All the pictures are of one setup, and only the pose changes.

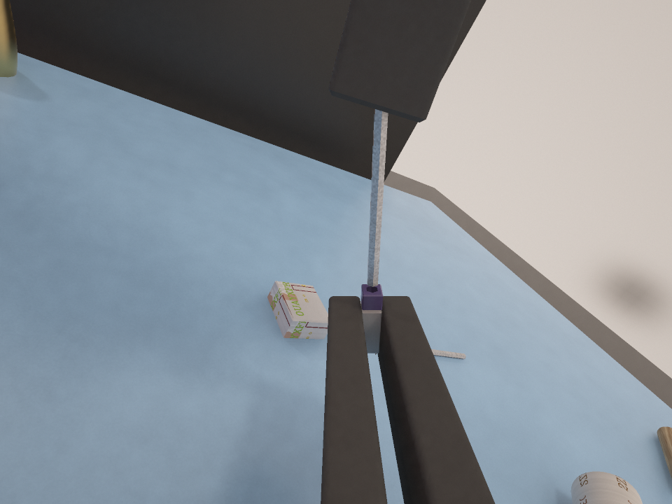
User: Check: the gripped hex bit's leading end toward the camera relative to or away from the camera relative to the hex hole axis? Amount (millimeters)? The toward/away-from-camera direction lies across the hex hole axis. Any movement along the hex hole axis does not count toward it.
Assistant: 0 mm

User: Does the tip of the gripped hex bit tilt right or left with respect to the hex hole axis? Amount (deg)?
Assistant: 0°

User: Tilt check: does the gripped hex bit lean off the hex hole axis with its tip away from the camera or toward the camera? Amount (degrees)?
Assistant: 0°

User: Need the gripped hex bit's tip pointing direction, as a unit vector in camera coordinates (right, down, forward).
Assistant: [0.00, 0.89, 0.46]

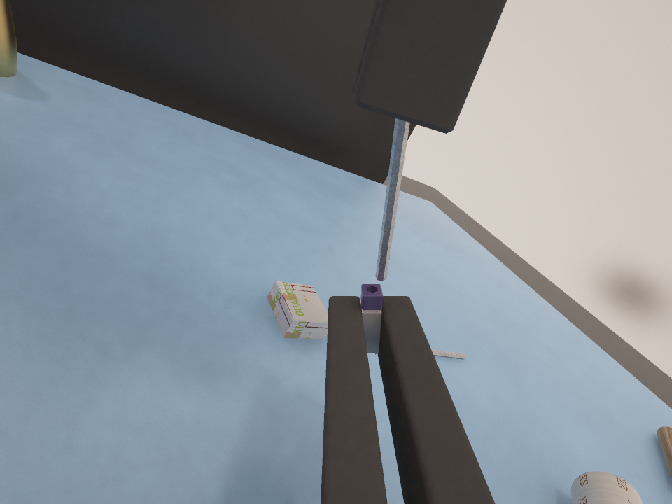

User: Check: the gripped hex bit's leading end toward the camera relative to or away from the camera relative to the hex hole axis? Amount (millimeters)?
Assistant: Away, 6 mm

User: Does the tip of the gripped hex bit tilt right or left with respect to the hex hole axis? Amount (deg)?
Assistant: Left, 3°

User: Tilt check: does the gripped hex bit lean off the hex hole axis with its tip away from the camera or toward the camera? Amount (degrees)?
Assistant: Away, 7°

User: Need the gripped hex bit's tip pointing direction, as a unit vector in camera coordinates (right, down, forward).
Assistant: [-0.04, 0.82, 0.57]

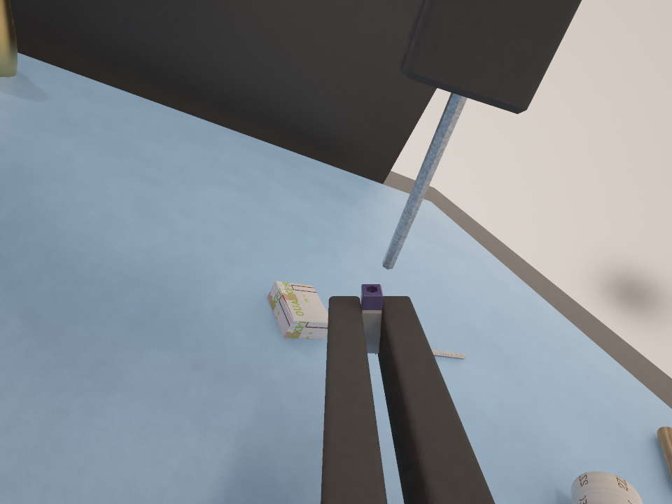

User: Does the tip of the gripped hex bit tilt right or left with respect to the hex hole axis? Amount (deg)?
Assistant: Left, 14°

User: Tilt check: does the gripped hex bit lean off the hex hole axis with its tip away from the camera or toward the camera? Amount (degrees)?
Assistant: Away, 13°

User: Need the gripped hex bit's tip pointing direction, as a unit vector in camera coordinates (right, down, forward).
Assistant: [-0.20, 0.72, 0.66]

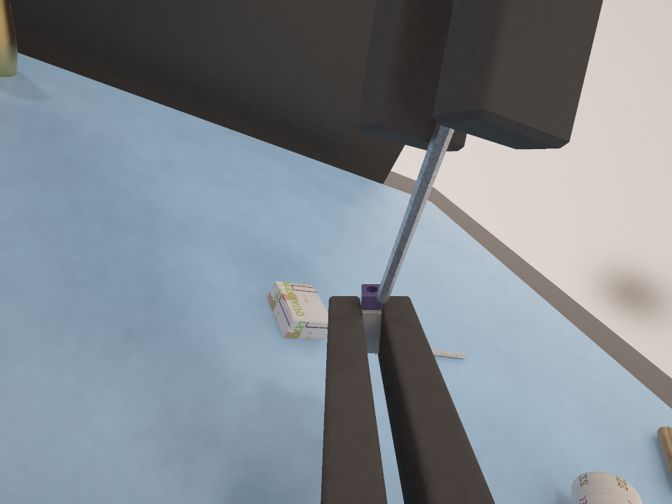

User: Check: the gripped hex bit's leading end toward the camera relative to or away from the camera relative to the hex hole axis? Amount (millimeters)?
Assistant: Toward, 6 mm

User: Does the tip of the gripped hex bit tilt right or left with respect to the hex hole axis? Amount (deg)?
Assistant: Left, 10°

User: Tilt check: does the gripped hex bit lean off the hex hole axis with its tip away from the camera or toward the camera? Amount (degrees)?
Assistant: Away, 17°

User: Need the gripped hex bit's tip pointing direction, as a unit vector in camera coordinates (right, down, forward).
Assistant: [-0.14, 0.69, 0.71]

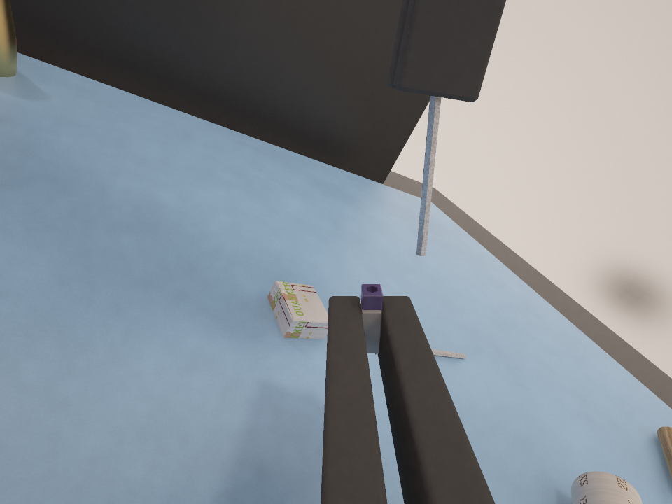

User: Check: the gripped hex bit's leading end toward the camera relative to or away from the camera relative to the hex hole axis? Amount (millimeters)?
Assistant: Away, 22 mm

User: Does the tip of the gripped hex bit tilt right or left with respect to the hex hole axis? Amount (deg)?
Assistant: Right, 1°

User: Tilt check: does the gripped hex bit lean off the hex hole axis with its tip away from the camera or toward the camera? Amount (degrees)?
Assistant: Toward, 4°

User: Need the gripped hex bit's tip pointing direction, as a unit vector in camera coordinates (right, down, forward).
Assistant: [0.00, 0.91, 0.40]

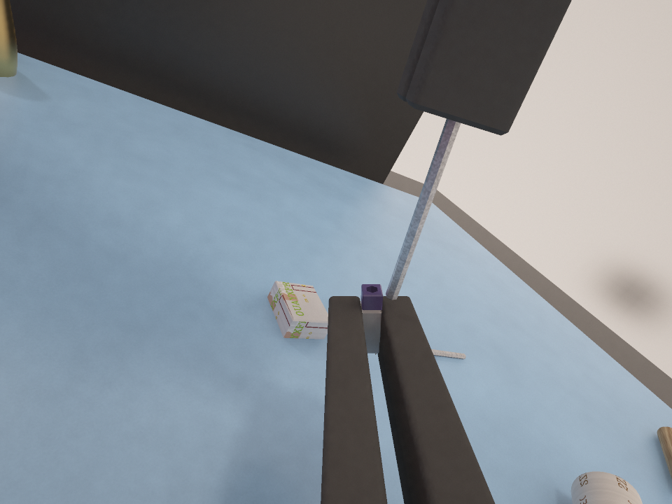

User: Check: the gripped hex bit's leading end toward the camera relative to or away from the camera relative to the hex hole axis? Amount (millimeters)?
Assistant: Toward, 4 mm

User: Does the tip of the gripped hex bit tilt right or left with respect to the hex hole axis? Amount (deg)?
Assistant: Left, 13°

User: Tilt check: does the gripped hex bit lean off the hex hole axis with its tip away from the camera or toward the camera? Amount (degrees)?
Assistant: Toward, 4°

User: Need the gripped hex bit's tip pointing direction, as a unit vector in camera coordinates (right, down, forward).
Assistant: [-0.24, 0.88, 0.42]

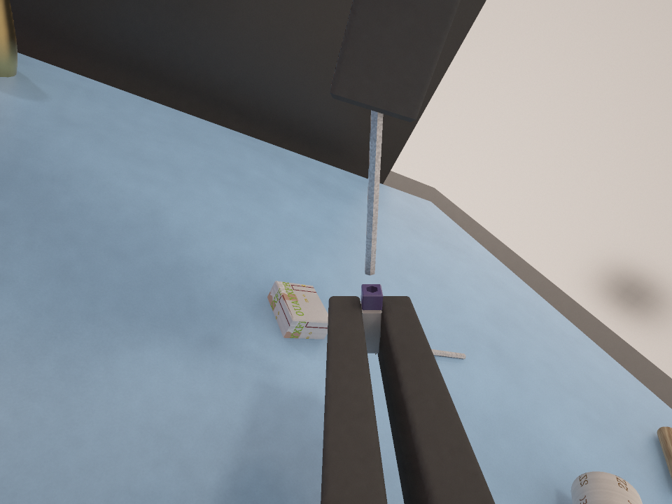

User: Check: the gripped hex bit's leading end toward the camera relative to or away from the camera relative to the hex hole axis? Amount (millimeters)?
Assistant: Away, 9 mm

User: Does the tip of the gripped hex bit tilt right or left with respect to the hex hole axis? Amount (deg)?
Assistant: 0°

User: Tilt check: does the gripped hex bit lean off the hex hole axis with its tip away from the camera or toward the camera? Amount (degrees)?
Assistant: Toward, 2°

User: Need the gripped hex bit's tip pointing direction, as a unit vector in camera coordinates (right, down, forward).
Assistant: [0.00, 0.90, 0.43]
